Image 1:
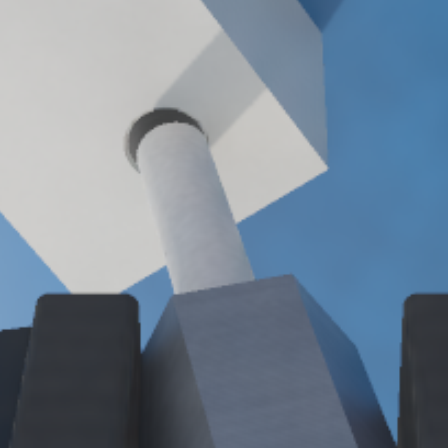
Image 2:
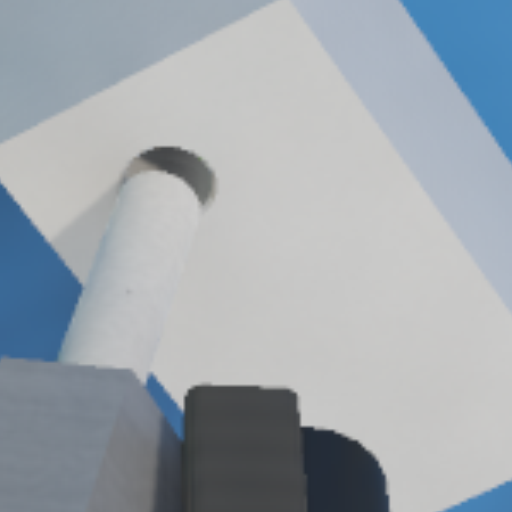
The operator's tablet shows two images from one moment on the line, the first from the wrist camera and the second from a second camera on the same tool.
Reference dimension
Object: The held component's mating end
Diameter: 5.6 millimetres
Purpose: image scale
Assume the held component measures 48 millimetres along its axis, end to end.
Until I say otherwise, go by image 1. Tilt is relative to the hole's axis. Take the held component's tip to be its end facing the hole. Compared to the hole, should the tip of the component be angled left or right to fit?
Right.
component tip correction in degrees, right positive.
12
